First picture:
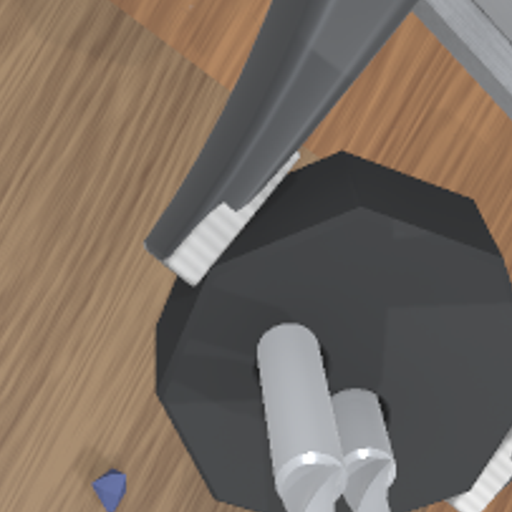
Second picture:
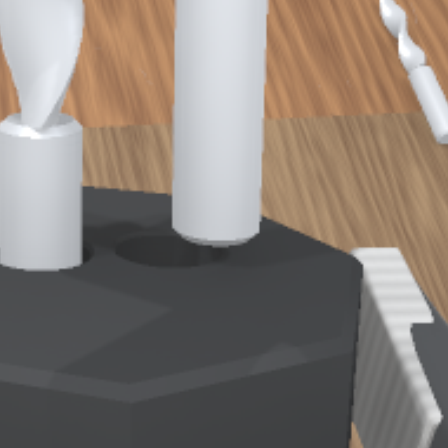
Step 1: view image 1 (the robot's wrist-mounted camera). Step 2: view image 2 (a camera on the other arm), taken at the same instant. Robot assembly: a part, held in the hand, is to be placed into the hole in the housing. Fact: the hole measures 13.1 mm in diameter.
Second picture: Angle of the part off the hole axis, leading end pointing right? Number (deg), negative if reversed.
0.9

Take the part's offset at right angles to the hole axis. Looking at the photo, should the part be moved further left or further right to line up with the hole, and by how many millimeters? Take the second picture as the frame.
Further left, 6.0 mm

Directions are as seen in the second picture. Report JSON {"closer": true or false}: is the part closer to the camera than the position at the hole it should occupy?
{"closer": true}

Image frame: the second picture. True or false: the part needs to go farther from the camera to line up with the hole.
True

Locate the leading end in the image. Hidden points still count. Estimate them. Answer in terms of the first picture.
(287, 347)

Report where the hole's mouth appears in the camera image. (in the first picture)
(292, 368)

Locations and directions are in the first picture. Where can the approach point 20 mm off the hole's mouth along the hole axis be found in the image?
(303, 432)

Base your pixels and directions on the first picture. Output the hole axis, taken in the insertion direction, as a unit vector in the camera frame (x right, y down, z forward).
[-0.02, -0.60, 0.80]

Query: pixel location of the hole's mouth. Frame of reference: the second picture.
(166, 248)

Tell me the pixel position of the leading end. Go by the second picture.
(215, 234)

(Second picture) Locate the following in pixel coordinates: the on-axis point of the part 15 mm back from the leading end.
(218, 118)

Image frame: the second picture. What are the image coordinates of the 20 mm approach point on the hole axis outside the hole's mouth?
(170, 96)

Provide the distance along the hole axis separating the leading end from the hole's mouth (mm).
3.0

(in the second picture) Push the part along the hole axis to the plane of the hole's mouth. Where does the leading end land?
(214, 257)

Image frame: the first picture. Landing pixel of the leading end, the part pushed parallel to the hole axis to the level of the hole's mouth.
(285, 338)
